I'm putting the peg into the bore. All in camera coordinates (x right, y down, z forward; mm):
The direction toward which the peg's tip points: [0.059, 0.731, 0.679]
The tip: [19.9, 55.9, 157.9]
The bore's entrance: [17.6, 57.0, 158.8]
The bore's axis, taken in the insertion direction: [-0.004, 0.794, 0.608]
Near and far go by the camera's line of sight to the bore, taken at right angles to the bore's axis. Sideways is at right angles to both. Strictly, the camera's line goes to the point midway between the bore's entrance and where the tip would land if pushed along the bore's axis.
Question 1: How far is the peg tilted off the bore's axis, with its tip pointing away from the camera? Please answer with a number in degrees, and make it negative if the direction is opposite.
+6
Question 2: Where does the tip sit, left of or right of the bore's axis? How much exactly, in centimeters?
right, 0.22 cm
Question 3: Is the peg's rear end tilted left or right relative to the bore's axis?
left
